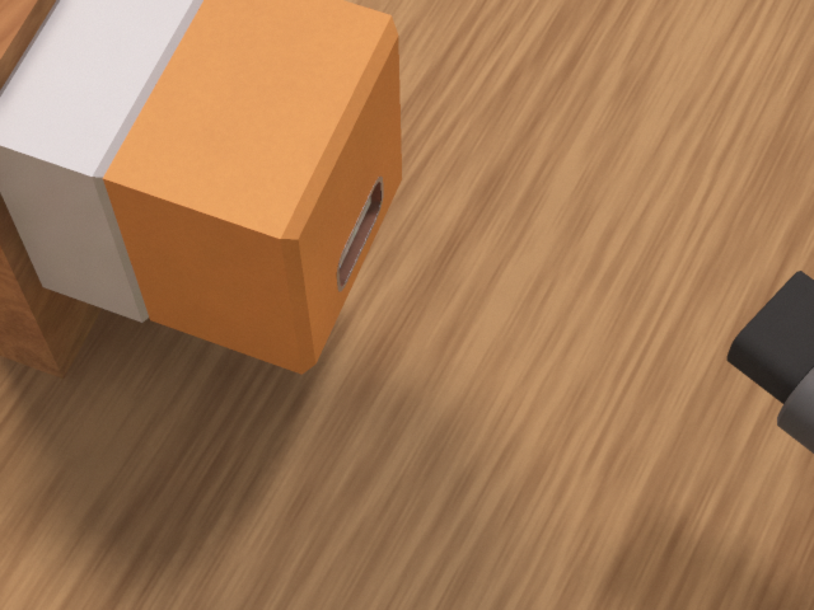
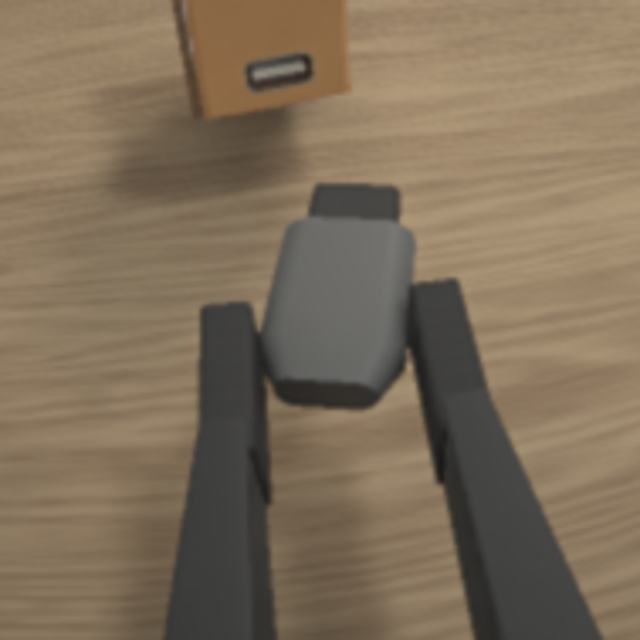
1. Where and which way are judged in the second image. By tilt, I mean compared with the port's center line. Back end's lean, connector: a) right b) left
b
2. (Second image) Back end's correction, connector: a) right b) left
a
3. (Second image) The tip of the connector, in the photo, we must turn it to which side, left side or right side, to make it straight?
left
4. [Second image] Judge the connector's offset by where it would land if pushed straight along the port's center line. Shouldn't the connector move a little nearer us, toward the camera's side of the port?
No
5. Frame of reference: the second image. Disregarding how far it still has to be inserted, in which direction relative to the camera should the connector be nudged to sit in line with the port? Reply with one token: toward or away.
away
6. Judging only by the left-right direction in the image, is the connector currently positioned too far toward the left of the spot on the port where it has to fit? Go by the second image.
No
